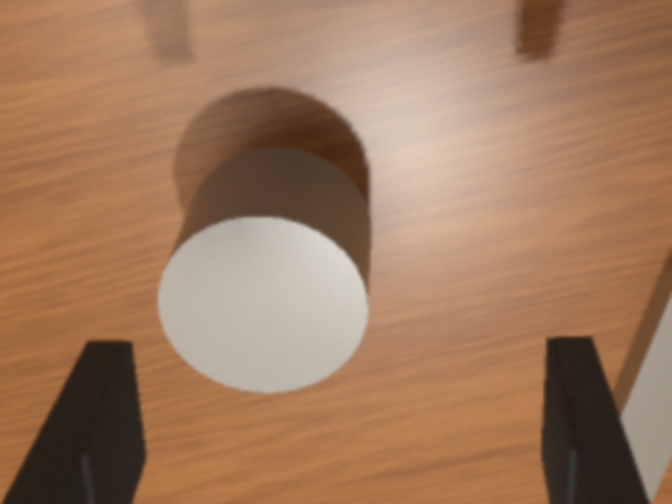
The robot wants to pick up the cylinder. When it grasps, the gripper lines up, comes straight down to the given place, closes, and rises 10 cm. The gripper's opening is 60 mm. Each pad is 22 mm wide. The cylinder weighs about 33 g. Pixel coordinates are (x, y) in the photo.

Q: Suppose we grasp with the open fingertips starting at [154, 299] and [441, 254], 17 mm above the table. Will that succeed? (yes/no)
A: yes
